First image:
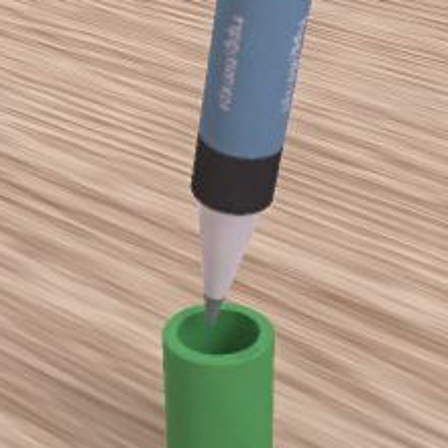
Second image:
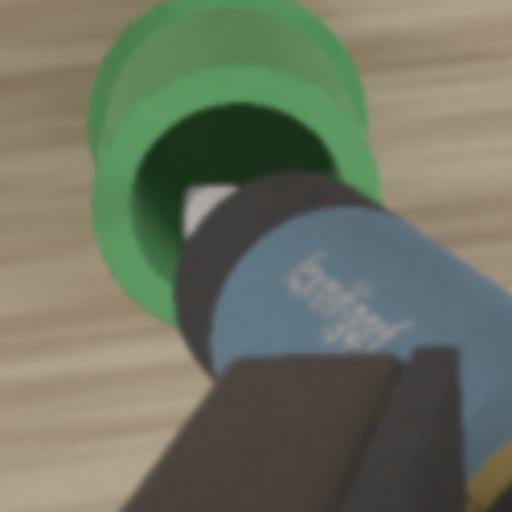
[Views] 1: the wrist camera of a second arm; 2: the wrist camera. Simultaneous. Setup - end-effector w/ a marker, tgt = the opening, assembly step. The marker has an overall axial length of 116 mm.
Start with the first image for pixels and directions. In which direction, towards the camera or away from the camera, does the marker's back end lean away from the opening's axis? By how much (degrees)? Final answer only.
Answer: 7° towards

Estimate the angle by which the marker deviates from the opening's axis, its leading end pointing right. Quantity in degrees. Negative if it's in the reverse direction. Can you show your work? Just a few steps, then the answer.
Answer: Leading end at [210, 322]
50 mm back along its center line: [242, 130]
If it were straight, that would be at [206, 113]
The difference has a component of 35.1 px right
At about 5.03 px/mm, that's 35.1 / 5.03 = 7.0 mm
Its back end leans asin(7.0 / 50) = 8° that way, so its leading end points left
So: -8

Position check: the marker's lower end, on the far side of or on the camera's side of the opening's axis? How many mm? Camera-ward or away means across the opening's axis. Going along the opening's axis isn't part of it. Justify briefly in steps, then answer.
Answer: The first image: leading end at [210, 322], opening at [218, 331]
The second image: leading end at [196, 196], opening at [238, 204]
Let g be the gap along the axis, d the offset away from the first image's camera, and s the offset to the right in the first image
s ≈ -1.8 mm
In the first image it looks 2.0 mm out along the axis: 0.84 g + 0.55 d = 2.0
In the second image it looks -1.1 mm out along the axis: 0.22 g - 0.73 d - 0.64 s = -1.1
Solving: g = 0.3 mm, d = 3.2 mm
So: 3.2 mm to the far side

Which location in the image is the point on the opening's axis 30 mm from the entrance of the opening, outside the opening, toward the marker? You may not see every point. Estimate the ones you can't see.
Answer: [217, 211]

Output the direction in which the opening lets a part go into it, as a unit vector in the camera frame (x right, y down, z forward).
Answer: [-0.02, 0.83, 0.55]

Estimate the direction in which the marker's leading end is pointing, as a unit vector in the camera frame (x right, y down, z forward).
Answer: [-0.17, 0.75, 0.64]

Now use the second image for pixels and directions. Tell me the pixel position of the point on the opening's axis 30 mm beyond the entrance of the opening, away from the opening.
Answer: [248, 290]

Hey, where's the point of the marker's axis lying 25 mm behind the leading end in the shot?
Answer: [260, 256]

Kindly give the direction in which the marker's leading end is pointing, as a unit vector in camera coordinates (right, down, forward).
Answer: [-0.43, -0.14, 0.89]

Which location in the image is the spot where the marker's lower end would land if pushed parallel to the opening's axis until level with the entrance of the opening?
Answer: [196, 195]

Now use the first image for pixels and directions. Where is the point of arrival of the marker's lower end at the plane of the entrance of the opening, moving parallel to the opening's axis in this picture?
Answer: [210, 323]
